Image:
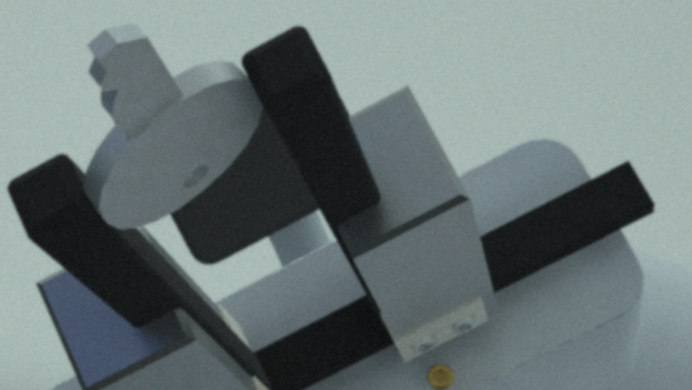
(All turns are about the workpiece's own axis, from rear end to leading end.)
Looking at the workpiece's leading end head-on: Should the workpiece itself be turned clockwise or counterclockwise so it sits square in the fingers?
Clockwise
